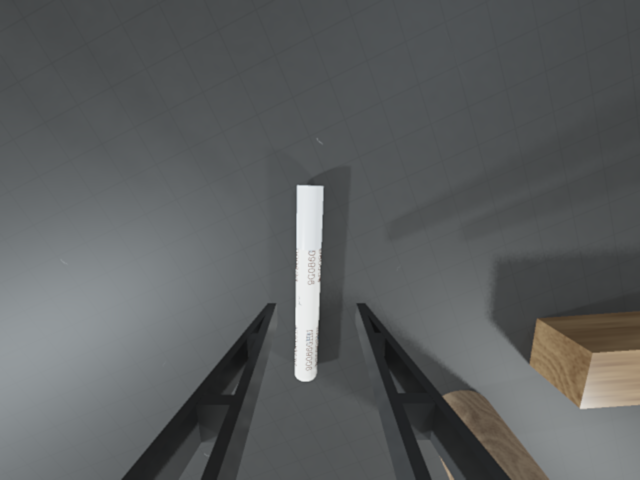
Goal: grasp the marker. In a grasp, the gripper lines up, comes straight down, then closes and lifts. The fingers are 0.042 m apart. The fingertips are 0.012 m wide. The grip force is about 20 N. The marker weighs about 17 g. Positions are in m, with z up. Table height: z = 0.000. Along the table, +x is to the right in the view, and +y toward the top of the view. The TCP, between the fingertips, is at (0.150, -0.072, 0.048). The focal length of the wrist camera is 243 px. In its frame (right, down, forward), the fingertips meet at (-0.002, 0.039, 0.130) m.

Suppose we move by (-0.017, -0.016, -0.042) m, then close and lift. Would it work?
Yes.

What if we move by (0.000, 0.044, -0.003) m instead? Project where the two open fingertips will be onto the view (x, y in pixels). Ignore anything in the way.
(274, 231) and (357, 231)

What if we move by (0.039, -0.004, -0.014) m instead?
(347, 305) and (417, 305)
